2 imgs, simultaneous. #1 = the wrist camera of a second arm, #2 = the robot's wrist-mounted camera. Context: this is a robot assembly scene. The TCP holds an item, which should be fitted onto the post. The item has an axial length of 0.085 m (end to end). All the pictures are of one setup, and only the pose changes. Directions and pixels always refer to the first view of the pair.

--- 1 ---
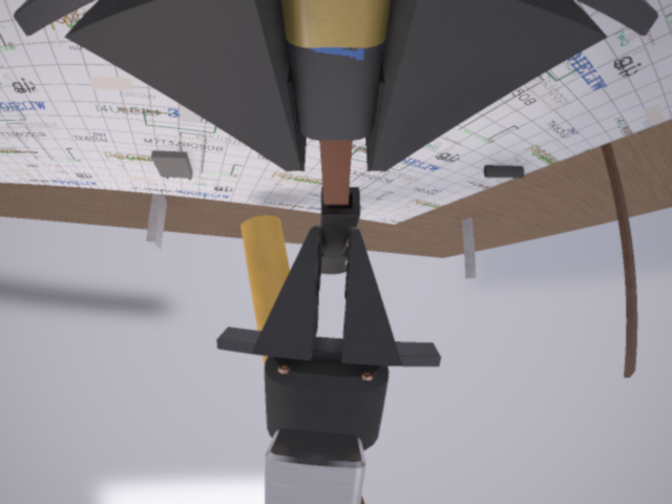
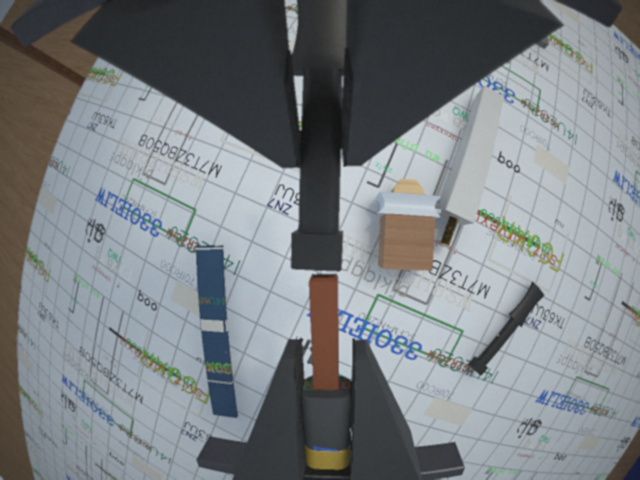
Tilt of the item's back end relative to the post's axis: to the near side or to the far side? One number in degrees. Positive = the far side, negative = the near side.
1

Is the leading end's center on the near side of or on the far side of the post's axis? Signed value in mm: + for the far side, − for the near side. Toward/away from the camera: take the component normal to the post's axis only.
0.3

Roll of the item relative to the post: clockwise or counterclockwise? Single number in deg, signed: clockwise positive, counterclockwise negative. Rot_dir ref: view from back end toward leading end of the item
0

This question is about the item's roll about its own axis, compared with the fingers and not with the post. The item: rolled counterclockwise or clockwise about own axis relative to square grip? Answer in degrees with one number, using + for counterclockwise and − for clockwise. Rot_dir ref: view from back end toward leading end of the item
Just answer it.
-5

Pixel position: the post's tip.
(335, 197)

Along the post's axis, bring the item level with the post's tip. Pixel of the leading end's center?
(340, 196)

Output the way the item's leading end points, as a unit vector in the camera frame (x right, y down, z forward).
[0.05, -0.31, -0.95]

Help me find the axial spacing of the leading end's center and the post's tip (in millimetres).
2.5 mm

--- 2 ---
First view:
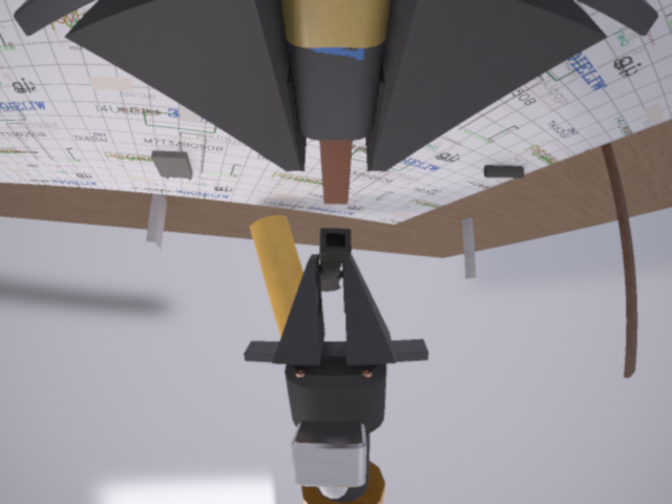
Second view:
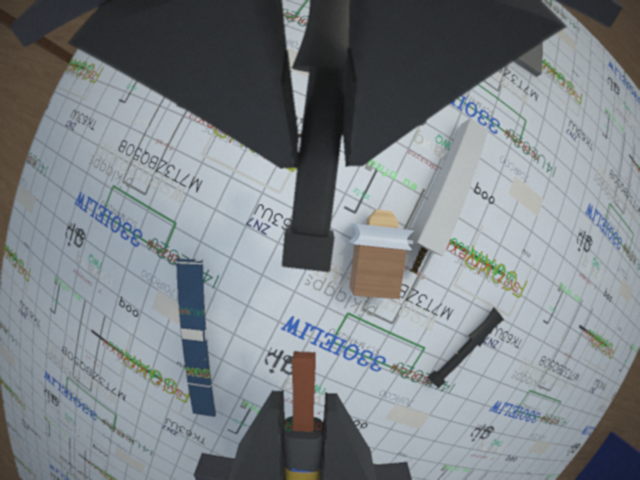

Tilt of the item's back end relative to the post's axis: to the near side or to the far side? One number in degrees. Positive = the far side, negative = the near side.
0

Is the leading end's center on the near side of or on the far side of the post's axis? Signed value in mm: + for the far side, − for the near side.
-2.1

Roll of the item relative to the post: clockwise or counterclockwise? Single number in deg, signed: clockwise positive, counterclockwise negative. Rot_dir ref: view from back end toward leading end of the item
0

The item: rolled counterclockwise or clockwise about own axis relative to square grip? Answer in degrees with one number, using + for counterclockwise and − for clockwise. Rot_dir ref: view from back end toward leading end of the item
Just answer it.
0

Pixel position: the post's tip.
(335, 197)

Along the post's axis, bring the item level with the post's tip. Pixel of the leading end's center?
(335, 203)

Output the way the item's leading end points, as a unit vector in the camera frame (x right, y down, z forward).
[0.08, -0.33, -0.94]

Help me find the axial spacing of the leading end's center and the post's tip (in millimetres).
31.1 mm

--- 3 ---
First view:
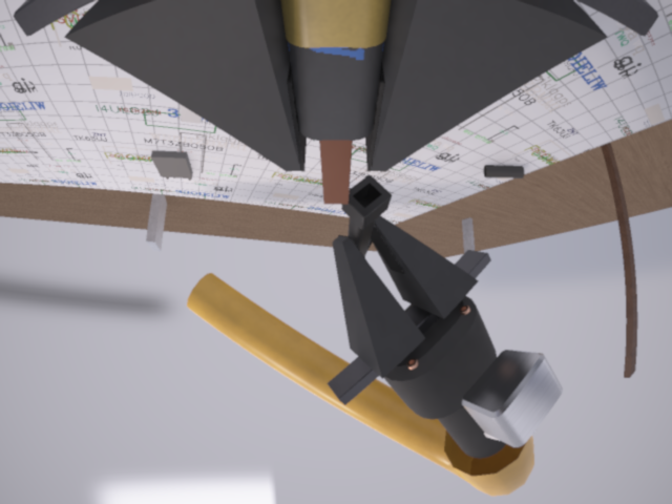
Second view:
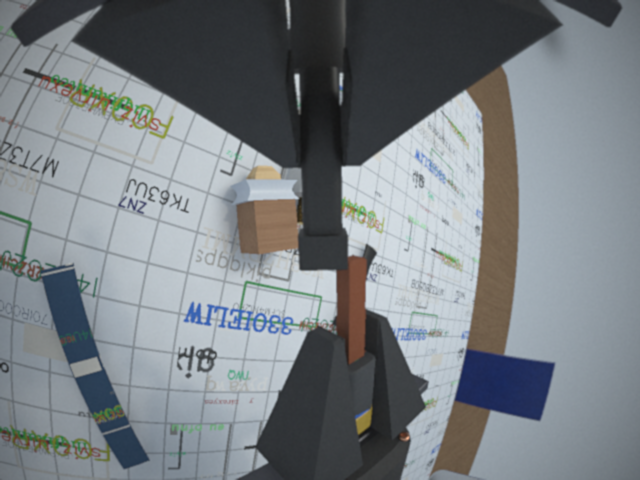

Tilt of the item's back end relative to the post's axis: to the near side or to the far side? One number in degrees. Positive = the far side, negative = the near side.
-1

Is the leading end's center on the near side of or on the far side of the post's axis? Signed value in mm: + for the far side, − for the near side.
2.0

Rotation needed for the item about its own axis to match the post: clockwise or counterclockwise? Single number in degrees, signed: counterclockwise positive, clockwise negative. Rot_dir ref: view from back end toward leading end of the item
41

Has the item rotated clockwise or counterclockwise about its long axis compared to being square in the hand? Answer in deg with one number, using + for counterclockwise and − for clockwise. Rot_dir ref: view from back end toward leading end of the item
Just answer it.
0

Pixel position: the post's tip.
(335, 197)

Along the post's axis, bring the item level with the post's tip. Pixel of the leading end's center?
(367, 194)

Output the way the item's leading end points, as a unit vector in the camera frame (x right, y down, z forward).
[0.00, -0.34, -0.94]

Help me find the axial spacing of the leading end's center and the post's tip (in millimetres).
0.2 mm

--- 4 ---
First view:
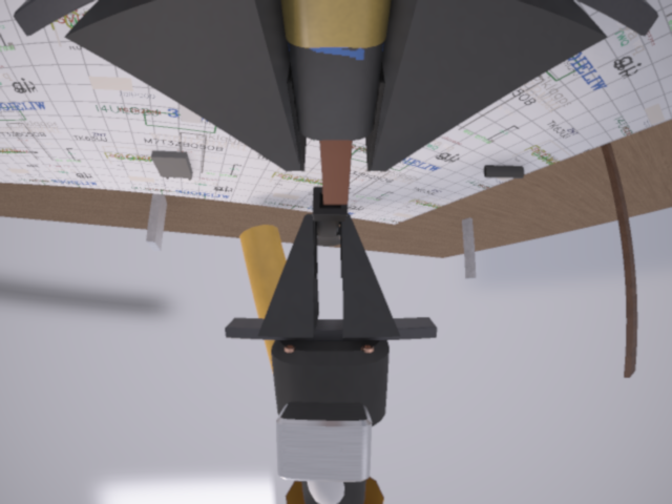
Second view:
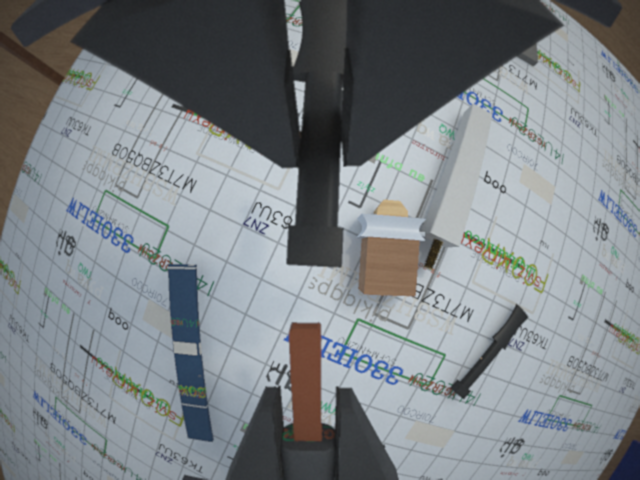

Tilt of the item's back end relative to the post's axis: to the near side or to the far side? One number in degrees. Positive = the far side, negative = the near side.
11

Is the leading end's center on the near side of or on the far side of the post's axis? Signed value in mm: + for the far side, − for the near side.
5.9

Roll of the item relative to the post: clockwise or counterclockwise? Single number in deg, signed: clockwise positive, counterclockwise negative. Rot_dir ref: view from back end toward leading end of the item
0

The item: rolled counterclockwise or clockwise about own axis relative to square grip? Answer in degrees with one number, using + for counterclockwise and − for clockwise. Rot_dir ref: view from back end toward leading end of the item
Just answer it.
1

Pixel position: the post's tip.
(335, 197)

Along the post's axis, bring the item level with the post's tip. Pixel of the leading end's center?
(329, 181)

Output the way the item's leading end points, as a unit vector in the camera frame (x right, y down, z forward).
[0.05, -0.14, -0.99]

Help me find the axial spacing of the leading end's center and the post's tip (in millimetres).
12.8 mm

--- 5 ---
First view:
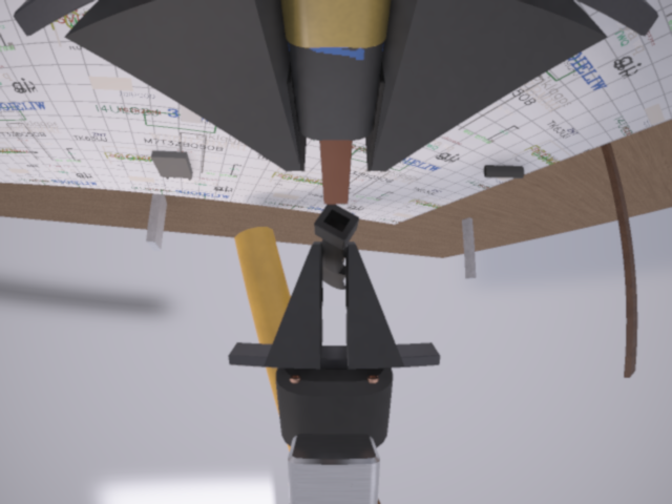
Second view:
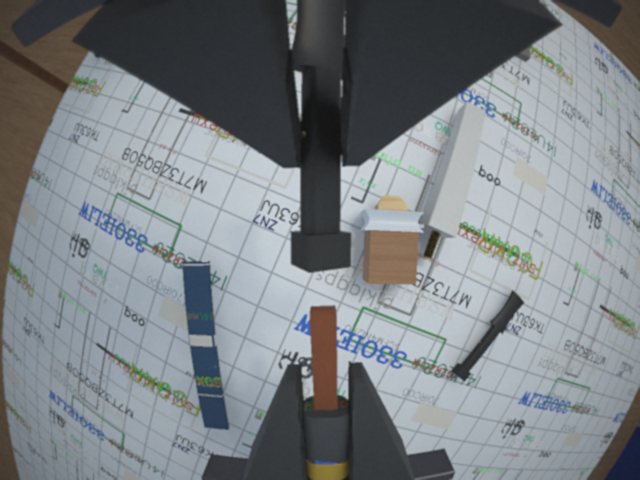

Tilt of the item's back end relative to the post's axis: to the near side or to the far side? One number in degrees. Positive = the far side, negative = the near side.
0

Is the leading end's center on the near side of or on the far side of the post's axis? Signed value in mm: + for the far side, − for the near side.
-2.1

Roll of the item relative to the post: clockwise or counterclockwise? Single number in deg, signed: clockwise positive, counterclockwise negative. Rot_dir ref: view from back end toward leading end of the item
-31

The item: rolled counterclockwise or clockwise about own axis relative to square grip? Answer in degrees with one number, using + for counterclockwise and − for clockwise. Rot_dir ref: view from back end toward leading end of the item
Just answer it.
31

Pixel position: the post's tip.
(335, 197)

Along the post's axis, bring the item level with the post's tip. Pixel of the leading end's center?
(337, 203)

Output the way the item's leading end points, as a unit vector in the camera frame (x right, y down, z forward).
[0.04, -0.33, -0.94]

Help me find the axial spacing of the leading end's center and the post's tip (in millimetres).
12.6 mm
